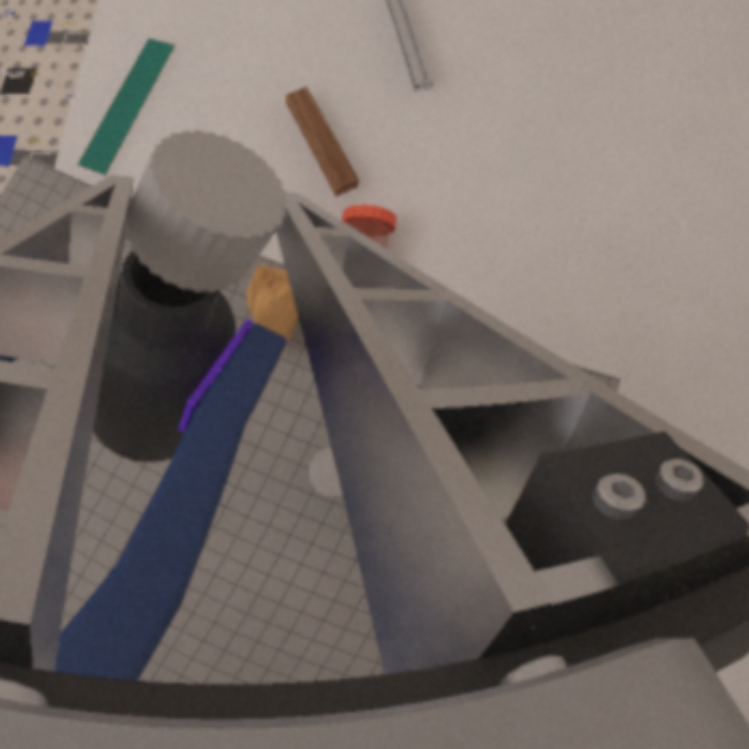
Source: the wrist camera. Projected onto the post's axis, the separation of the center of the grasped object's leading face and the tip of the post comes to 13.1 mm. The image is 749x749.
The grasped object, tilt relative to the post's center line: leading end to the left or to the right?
Left
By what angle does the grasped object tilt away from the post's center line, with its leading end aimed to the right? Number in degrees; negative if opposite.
-13
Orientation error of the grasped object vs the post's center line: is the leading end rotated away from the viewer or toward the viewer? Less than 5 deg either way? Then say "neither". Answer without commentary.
neither
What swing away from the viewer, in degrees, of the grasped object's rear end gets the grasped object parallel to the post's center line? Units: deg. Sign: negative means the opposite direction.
-2
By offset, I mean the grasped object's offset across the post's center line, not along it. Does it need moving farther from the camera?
No.
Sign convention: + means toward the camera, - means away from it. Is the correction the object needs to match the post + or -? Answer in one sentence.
The correction is +.
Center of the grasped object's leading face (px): (189, 236)
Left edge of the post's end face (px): (124, 264)
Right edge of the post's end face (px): (219, 282)
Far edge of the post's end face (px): (178, 238)
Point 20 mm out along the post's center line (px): (181, 218)
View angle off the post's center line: 38 deg
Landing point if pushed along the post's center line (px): (182, 271)
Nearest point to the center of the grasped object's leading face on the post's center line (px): (178, 238)
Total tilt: 13 deg
